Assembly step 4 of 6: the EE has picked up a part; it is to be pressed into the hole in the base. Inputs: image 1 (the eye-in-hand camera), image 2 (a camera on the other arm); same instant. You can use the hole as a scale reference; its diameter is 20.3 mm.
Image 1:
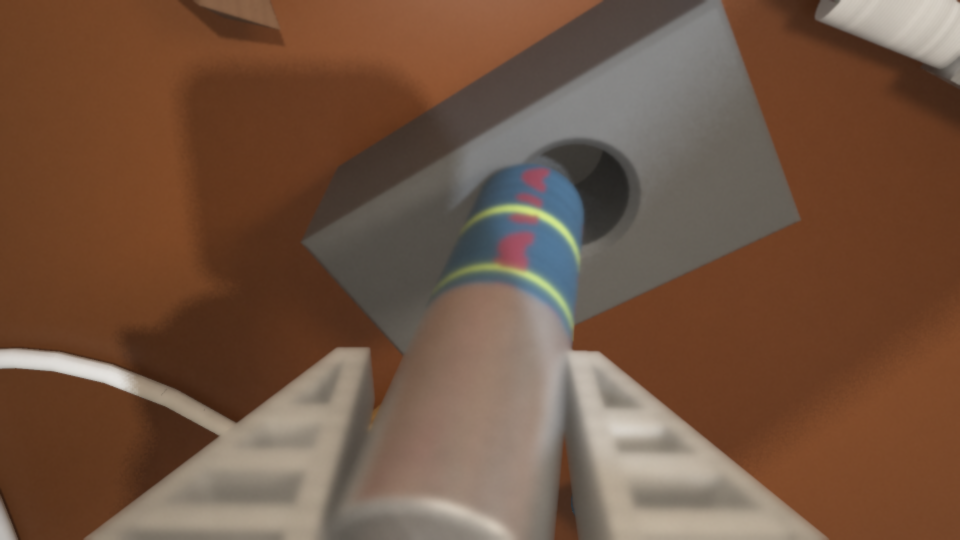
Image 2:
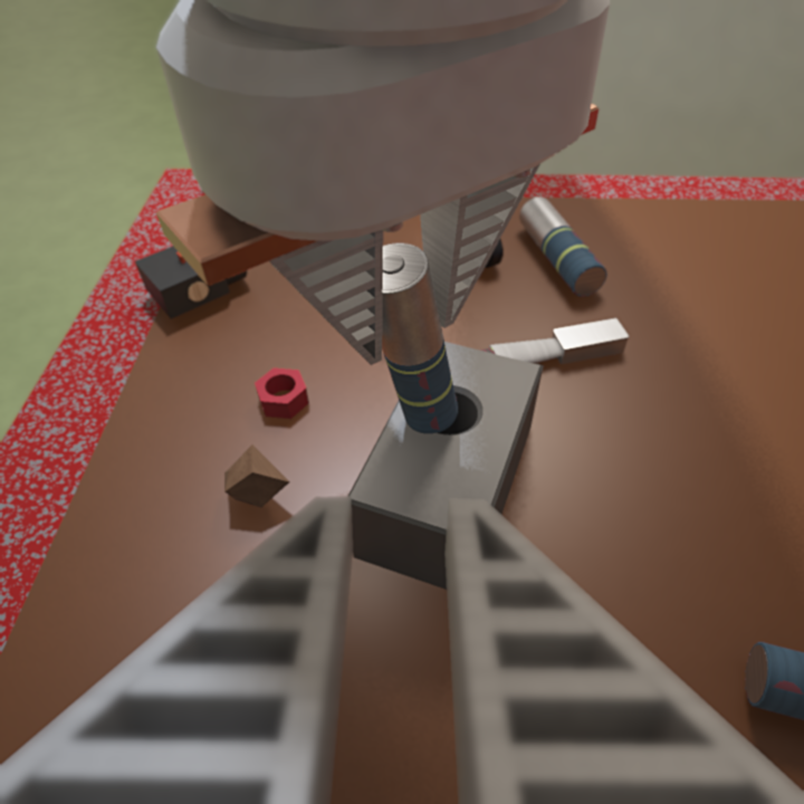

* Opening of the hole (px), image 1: x=573, y=202
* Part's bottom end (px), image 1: x=529, y=214
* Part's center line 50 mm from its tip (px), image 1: x=469, y=435
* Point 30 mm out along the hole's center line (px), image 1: x=603, y=303
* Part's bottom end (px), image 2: x=430, y=411
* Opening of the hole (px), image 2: x=449, y=409
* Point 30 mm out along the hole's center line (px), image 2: x=452, y=345
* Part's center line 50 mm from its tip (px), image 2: x=403, y=307
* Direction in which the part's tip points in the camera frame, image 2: [0.17, 0.57, 0.80]
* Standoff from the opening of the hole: 4.4 mm
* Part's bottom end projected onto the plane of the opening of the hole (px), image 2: x=430, y=420
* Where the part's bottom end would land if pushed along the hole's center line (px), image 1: x=527, y=202

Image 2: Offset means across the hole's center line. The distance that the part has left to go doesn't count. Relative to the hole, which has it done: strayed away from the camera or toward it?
toward

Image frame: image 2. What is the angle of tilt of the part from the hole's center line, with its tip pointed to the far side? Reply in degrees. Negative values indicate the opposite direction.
6

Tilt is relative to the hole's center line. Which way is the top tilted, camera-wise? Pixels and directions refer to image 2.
Toward the camera.
